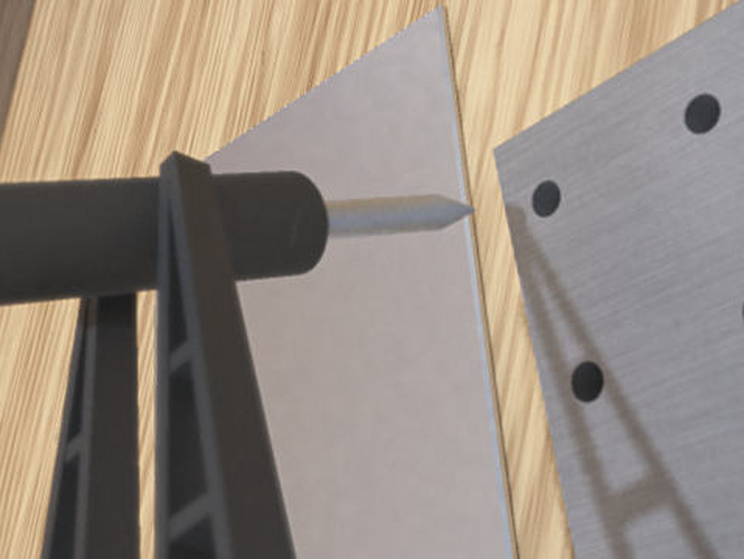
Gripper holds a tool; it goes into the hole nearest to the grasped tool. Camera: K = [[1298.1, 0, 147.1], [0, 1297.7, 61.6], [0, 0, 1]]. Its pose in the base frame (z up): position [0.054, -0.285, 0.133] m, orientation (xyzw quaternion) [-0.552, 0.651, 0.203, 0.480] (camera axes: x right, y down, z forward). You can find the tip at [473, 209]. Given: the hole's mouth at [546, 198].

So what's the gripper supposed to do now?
Tilt the tool's rear end 13° up in the image and 9° away from the camera, pivoting on its tip. Shift the tool 3.9 mm up in the image and 1.1 mm toward the camera. Then guide it straight in.

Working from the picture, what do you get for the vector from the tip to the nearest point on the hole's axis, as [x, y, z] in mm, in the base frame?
[3.1, -2.6, 0.0]

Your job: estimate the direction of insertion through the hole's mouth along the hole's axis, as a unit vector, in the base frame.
[0.00, 0.00, -1.00]

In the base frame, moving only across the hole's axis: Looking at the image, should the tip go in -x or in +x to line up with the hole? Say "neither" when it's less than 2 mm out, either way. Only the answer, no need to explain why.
+x

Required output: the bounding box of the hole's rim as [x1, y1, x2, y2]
[531, 180, 560, 217]

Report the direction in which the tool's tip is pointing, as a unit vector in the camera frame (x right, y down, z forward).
[0.81, 0.02, 0.58]

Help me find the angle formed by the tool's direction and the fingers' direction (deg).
67

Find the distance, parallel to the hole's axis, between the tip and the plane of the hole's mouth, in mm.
10.2 mm

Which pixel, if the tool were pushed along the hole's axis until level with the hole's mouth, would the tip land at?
[531, 226]

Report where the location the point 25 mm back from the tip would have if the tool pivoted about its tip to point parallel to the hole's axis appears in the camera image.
[314, 163]

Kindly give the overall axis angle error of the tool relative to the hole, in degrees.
16
